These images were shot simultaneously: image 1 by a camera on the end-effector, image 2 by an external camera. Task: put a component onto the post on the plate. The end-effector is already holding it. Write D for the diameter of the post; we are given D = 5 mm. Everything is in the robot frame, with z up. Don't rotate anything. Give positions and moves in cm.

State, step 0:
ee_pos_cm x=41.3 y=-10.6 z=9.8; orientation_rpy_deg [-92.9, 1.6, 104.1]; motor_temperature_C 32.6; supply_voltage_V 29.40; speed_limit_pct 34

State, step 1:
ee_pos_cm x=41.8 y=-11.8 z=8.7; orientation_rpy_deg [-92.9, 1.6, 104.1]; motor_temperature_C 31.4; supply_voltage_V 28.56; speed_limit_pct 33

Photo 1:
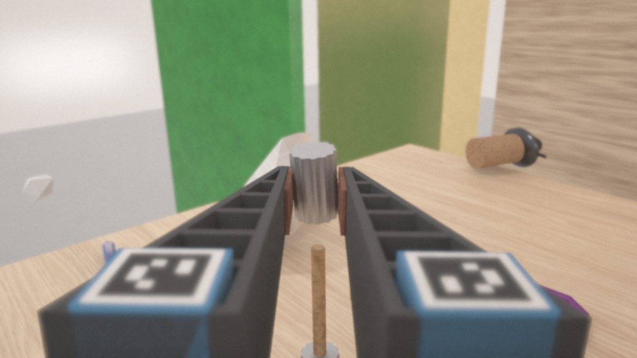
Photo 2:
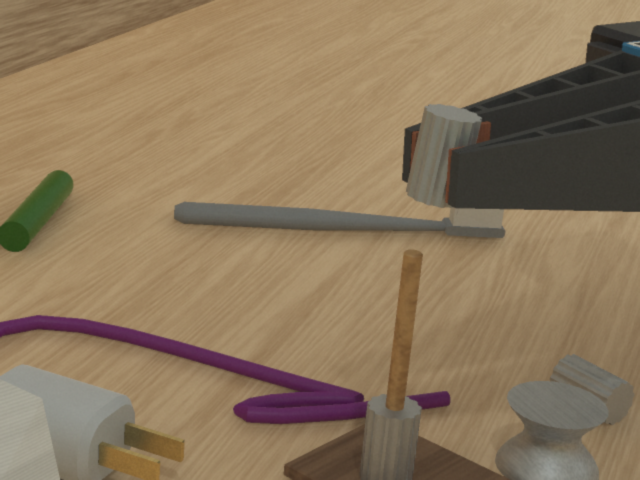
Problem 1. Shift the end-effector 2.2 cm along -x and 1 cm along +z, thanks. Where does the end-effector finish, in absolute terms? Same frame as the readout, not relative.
x=39.6 y=-11.8 z=9.7
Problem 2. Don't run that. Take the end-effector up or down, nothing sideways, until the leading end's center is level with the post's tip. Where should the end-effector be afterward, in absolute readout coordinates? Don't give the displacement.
x=41.8 y=-11.8 z=7.2
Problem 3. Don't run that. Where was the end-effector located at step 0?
x=41.3 y=-10.6 z=9.8
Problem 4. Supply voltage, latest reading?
28.56 V
